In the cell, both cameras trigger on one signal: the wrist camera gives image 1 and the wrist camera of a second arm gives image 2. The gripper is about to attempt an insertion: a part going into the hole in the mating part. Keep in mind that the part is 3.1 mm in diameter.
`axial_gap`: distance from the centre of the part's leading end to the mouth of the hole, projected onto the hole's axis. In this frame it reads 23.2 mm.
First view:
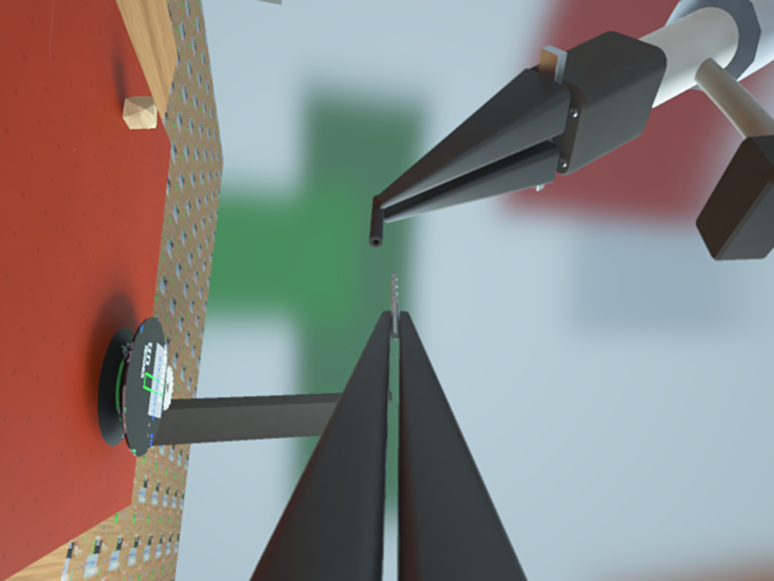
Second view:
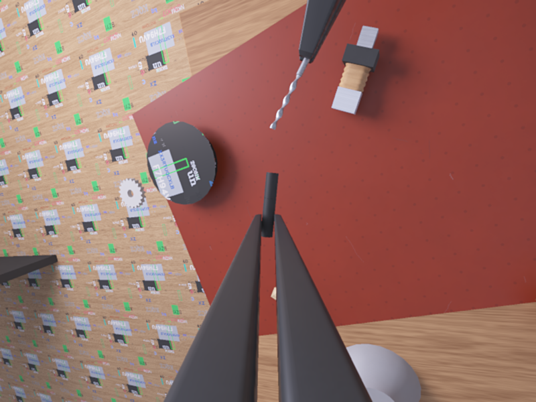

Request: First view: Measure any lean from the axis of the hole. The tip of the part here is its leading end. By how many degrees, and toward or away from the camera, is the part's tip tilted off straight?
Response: 22 degrees, away from the camera.

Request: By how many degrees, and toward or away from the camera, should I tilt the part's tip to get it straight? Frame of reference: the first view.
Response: 22 degrees, toward the camera.
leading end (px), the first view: (394, 275)
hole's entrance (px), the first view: (375, 242)
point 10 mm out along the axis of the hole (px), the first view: (374, 255)
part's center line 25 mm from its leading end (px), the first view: (394, 298)
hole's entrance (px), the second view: (272, 172)
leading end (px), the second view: (272, 128)
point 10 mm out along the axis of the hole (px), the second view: (274, 155)
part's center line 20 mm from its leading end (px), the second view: (289, 94)
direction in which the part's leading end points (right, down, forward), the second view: [-0.45, 0.88, 0.14]
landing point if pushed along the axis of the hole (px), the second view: (268, 171)
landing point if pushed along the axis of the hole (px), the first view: (395, 243)

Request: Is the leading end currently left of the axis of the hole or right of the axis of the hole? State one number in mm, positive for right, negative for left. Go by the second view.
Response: -2

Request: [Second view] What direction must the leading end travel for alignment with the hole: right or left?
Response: right
